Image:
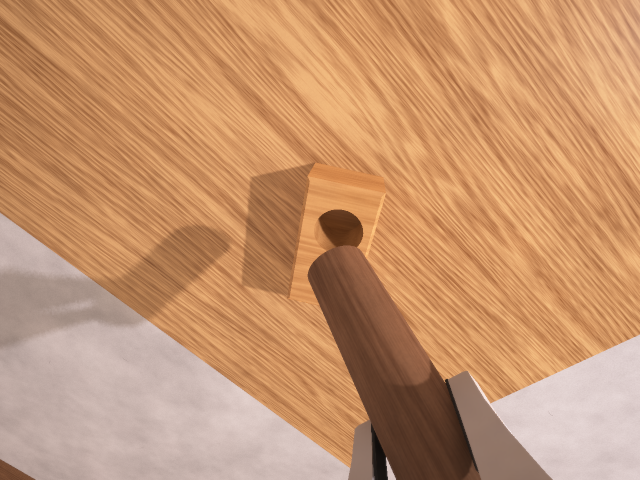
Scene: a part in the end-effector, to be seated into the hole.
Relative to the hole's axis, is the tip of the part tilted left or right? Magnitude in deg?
left, 29°

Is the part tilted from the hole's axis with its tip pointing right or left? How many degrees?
left, 29°

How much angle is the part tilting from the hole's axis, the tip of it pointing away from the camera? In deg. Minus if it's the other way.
-16

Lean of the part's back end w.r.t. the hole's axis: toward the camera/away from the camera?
away

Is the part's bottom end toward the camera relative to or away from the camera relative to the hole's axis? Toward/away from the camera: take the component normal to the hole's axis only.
toward

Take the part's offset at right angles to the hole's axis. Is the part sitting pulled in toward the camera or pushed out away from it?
Pulled in toward the camera, 1.8 mm.
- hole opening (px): (338, 232)
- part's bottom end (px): (336, 268)
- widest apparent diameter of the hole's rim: 49 px
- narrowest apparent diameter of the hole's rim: 44 px
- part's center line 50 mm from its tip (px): (397, 382)
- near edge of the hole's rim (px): (342, 209)
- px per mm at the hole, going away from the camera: 1.7
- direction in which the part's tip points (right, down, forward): [-0.35, -0.66, 0.67]
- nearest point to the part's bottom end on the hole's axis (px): (331, 270)
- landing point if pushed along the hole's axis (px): (342, 229)
